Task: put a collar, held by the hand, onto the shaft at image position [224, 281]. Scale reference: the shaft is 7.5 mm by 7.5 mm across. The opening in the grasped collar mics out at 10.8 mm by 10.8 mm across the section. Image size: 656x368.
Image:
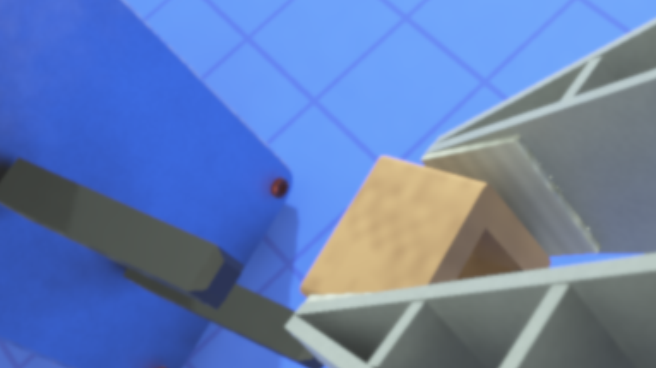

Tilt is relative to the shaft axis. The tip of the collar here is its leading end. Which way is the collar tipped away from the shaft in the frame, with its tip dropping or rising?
dropping
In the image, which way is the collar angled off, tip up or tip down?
Tip down
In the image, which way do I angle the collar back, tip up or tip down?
Tip up
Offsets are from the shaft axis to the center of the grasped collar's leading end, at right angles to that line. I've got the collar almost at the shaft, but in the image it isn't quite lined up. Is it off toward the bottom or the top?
top
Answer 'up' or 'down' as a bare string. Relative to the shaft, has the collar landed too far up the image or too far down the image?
up
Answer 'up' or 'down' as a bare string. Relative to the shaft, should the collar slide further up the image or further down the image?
down
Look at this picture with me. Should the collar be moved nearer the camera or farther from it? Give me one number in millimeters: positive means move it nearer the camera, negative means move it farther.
-14.2 mm
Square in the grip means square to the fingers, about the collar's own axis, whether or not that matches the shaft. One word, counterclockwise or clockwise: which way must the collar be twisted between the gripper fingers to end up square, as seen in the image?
clockwise
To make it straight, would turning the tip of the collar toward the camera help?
Yes
